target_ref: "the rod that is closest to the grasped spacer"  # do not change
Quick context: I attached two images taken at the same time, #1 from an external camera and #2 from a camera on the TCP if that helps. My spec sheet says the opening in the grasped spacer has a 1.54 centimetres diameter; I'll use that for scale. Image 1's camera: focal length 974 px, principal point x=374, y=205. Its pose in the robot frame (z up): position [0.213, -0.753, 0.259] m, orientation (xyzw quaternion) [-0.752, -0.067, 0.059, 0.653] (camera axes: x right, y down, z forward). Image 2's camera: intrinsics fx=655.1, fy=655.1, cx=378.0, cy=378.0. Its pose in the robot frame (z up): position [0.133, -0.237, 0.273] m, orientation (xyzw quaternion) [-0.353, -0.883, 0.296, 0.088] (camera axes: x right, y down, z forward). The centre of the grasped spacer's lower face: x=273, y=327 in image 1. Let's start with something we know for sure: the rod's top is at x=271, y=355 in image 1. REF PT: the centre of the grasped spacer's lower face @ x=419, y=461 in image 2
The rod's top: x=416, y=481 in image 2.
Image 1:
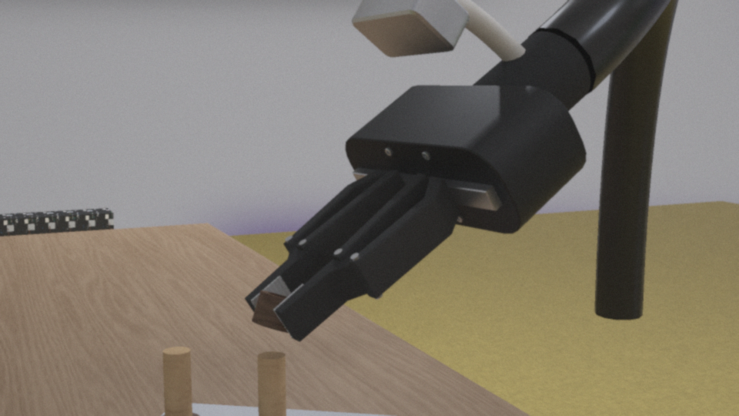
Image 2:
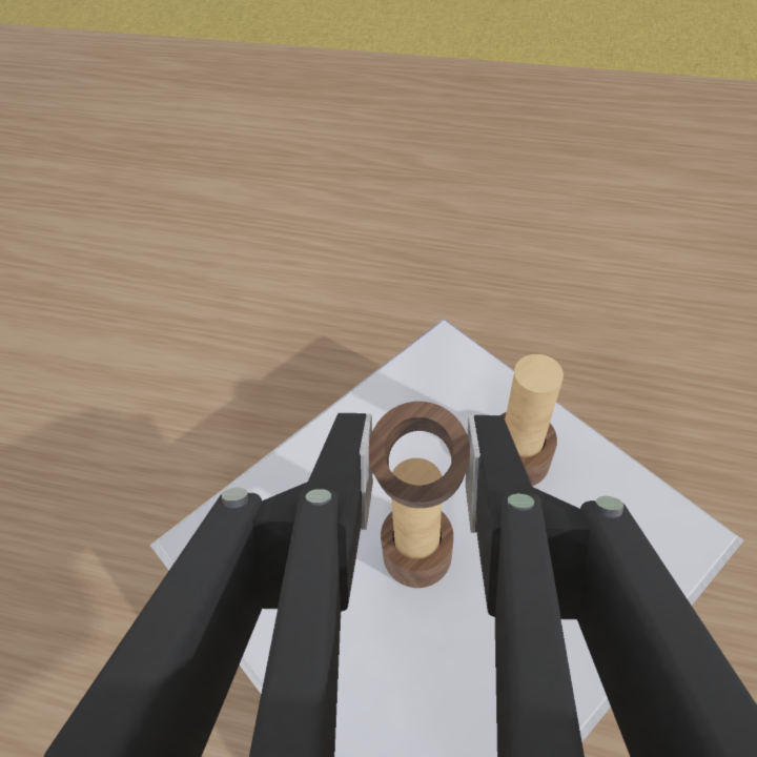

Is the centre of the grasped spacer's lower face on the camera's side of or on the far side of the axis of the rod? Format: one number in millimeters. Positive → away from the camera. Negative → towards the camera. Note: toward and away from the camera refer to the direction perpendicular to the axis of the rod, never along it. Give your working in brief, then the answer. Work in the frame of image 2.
Image 2: lower end at x=419, y=461, rod at x=416, y=481
Image 1: lower end at x=273, y=327, rod at x=271, y=355
Let g be the gap along the axis, d the offset away from image 2's camera, and s the offset to the right in image 2
s ≈ 0.9 mm
In image 2 it looks 4.7 mm out along the axis: 0.45 g + 0.89 d - 0.01 s = 4.7
In image 1 it looks 14.0 mm out along the axis: 0.96 g - 0.14 d + 0.25 s = 14.0
Solving: g = 14.1 mm, d = -1.8 mm
So: -1.8

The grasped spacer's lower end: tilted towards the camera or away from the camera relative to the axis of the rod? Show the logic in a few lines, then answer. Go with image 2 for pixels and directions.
Lower end at x=419, y=461
10 mm back along its center line: x=419, y=455
If it were straight, that would be at x=419, y=441
The difference has a component of 12.6 px towards the camera
At about 3.75 px/mm, that's 12.6 / 3.75 = 3.4 mm
Its upper end leans asin(3.4 / 10) = 20° that way, so its lower end points away from the camera
So: Away

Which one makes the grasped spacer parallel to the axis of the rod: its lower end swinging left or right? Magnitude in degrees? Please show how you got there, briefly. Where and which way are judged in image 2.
Lower end at x=419, y=461
10 mm back along its center line: x=419, y=455
If it were straight, that would be at x=419, y=441
The difference has a component of 0.7 px left
At about 4.3 px/mm, that's 0.7 / 4.3 = 0.2 mm
Its upper end leans asin(0.2 / 10) = 1° that way, so its lower end points right
So: Left, 1°

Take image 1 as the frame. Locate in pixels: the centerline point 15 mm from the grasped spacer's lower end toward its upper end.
x=281, y=298

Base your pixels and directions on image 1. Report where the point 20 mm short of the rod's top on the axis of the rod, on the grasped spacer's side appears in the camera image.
x=270, y=316

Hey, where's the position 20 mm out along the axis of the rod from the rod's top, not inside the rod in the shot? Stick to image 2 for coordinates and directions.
x=415, y=443

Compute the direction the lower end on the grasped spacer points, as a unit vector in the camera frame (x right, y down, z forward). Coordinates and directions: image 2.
[0.08, 0.28, 0.96]

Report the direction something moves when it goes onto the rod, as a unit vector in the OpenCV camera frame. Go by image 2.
[0.05, 0.58, 0.81]

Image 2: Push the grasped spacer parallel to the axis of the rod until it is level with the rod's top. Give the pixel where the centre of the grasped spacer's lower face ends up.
x=420, y=487

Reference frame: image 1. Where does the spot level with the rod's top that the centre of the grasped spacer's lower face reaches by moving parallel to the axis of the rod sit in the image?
x=273, y=354

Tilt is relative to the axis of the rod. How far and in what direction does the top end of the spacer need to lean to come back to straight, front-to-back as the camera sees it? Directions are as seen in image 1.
9° toward the camera

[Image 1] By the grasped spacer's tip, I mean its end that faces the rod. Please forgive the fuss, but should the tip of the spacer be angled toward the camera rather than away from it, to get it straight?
No
